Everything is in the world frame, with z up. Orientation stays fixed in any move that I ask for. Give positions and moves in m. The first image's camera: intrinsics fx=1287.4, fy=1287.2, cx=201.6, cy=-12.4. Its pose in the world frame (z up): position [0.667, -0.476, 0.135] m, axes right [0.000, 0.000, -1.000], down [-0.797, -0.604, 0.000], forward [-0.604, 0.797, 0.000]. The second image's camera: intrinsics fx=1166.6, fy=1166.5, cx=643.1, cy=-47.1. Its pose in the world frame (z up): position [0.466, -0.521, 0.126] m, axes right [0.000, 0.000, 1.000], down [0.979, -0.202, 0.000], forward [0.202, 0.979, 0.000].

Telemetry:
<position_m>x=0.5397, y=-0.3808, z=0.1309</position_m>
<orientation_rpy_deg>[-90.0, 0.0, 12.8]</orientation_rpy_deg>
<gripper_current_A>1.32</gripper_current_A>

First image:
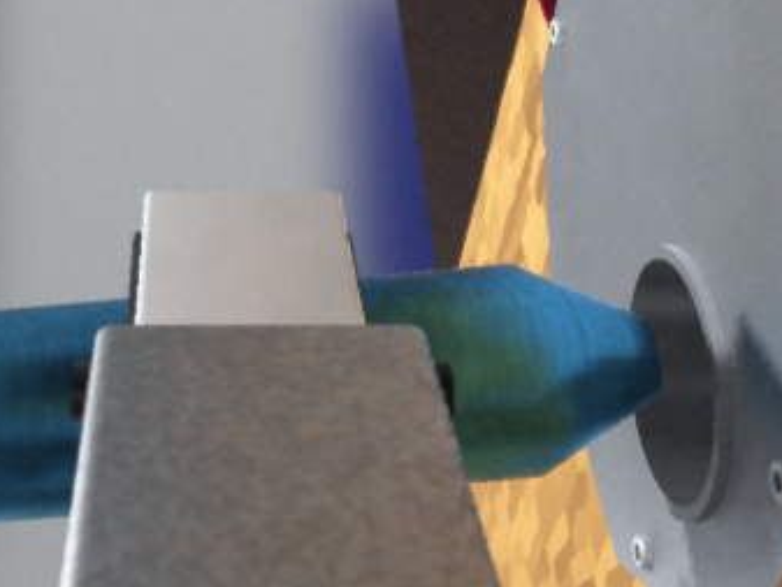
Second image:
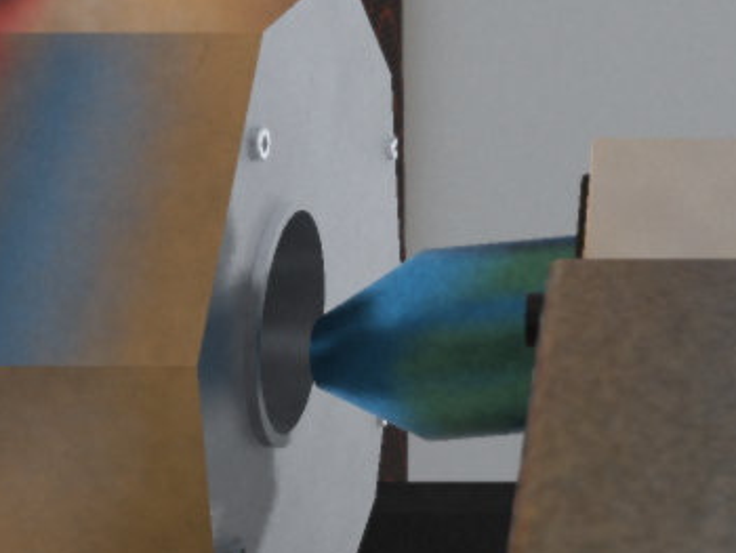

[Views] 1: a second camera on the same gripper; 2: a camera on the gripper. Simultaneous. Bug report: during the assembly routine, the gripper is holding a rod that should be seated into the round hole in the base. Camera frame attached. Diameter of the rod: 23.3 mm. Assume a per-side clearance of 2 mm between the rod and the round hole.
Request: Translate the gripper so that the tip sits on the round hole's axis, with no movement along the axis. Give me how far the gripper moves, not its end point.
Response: x=-0.0045, y=0.0003, z=0.0000
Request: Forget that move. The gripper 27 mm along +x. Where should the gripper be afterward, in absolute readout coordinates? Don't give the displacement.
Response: x=0.5667, y=-0.3808, z=0.1309
